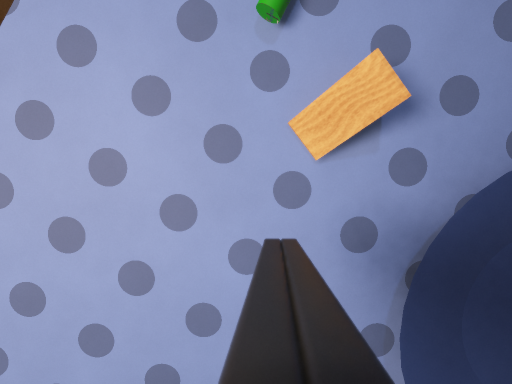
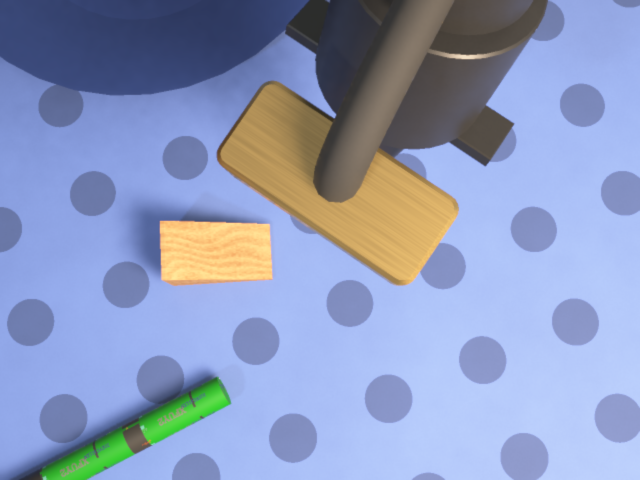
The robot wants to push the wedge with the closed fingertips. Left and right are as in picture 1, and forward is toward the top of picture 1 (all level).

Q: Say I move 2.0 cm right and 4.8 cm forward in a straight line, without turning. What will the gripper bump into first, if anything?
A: Nothing
